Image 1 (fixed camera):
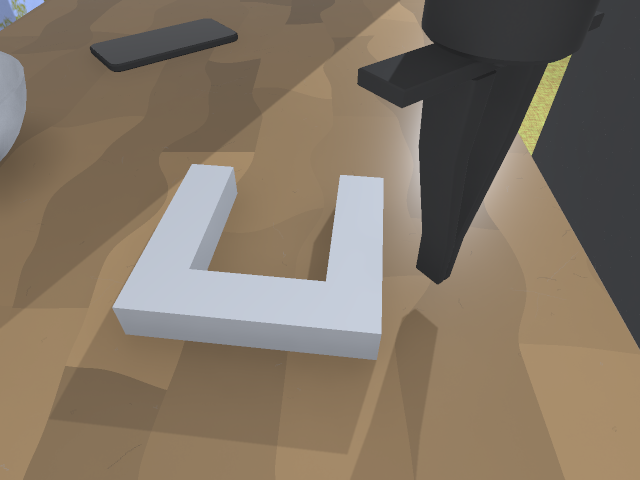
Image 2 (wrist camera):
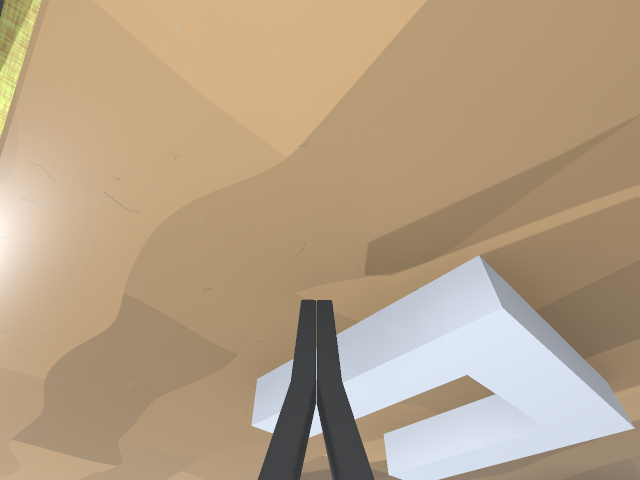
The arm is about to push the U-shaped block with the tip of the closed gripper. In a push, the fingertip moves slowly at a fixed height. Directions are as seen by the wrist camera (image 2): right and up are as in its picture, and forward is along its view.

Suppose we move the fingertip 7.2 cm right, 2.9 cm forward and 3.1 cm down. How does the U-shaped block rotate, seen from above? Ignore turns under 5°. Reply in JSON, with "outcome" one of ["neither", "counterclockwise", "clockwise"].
{"outcome": "clockwise"}
